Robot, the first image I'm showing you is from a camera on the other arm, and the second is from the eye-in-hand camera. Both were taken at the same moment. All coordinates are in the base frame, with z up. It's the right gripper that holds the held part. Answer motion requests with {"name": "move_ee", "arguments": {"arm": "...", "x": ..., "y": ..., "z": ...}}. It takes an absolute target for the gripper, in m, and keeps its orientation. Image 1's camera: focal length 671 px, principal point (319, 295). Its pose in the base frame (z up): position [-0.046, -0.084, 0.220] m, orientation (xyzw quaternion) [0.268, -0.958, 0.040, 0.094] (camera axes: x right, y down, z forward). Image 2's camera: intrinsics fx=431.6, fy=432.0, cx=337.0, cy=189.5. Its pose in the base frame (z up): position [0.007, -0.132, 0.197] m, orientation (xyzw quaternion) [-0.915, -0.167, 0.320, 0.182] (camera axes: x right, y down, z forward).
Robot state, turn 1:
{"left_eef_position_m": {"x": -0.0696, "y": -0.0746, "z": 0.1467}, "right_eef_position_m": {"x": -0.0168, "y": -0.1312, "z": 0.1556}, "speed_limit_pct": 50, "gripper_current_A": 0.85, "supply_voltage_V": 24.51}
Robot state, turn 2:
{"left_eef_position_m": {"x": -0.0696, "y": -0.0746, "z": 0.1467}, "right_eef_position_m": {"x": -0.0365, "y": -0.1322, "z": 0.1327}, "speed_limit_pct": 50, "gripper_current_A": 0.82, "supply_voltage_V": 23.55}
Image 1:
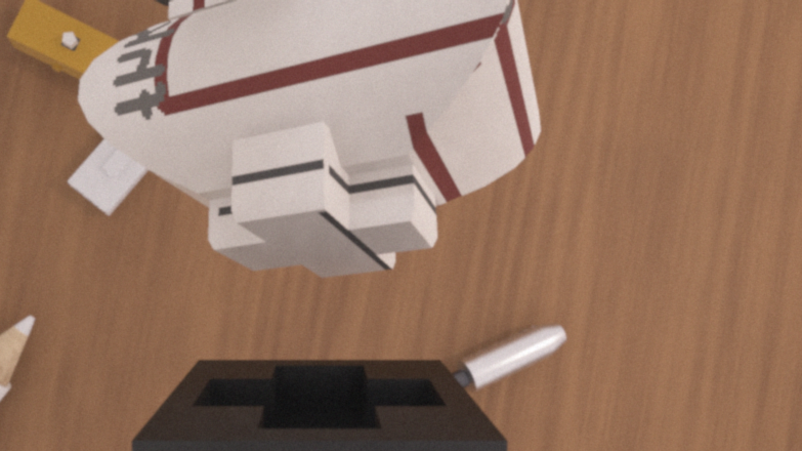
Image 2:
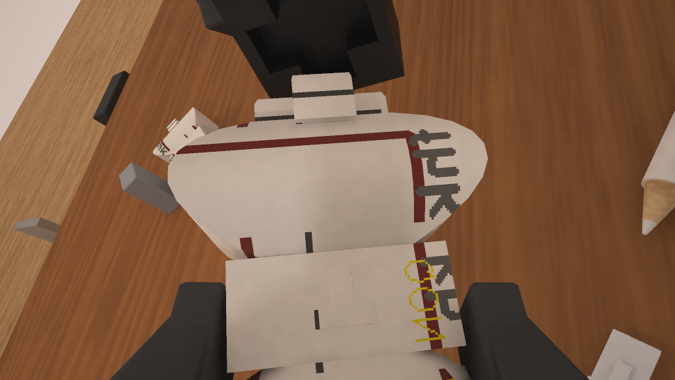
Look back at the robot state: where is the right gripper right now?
{"x": -0.0365, "y": -0.1322, "z": 0.1327}
